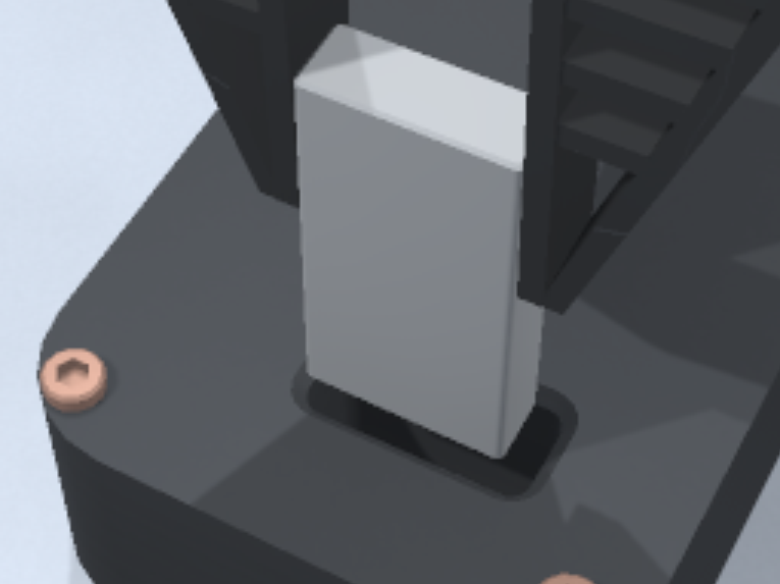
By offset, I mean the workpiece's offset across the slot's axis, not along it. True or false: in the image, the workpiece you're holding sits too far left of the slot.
True
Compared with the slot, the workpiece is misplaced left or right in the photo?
Left
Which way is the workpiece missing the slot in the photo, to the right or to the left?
It's missing it to the left.
